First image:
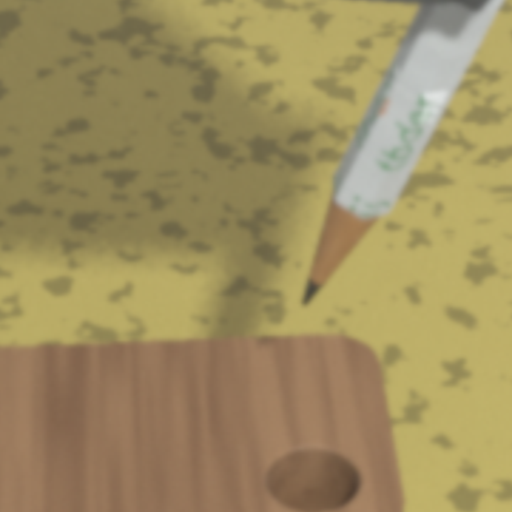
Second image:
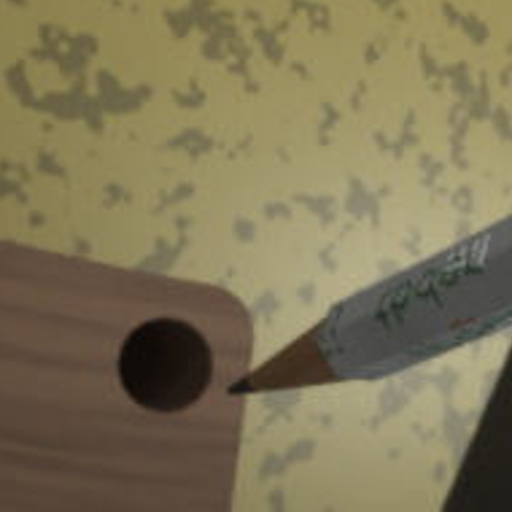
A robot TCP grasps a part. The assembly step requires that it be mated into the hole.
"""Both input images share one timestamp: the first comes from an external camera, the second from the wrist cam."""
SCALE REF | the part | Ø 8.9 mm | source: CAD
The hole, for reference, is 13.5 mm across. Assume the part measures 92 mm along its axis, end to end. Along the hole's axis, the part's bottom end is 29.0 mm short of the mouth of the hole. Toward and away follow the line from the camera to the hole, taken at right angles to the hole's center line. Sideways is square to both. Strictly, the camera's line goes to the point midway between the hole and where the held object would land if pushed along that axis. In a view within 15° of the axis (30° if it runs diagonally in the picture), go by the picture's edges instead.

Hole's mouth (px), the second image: (165, 365)
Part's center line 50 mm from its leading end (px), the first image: (445, 32)
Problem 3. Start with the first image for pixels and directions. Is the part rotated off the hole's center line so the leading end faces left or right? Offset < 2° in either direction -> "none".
Left
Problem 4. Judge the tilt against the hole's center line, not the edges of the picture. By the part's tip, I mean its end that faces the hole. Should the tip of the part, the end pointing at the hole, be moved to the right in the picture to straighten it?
Yes
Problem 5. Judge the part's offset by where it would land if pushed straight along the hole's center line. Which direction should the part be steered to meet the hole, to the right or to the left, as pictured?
It should be steered to the right.
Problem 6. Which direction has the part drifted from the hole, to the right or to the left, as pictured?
It has drifted to the left.
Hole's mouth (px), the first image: (313, 478)
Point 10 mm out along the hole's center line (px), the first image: (315, 426)
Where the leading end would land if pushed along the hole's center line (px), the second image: (135, 374)
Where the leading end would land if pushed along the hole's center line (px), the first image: (297, 459)
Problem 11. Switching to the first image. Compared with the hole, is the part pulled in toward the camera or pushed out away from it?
Pushed out
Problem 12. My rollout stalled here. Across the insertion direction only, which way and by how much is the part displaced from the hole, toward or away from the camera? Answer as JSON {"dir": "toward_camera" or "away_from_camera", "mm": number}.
{"dir": "away_from_camera", "mm": 3.8}
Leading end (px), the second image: (230, 391)
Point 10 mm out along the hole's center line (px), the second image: (196, 370)
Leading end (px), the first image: (304, 303)
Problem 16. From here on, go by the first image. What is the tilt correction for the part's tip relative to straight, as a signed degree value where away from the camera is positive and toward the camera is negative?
-5°
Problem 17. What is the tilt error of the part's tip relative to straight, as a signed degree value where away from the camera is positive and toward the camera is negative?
+5°
